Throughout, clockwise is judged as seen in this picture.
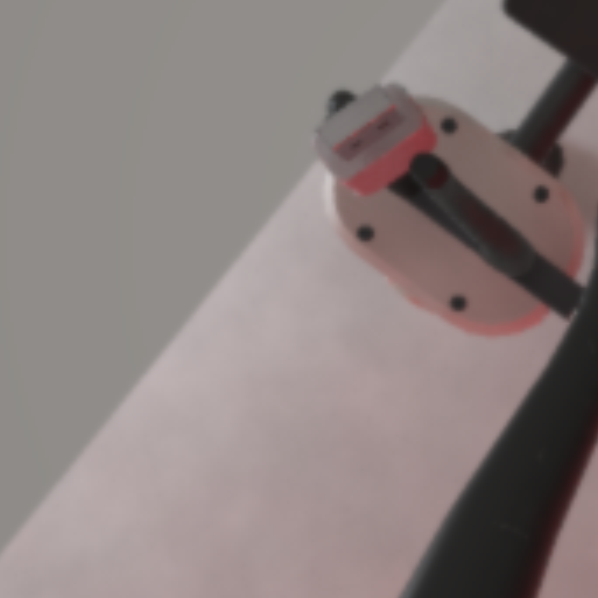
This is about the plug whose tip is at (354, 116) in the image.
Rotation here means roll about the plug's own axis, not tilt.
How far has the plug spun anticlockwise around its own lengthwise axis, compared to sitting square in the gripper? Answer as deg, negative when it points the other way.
-16
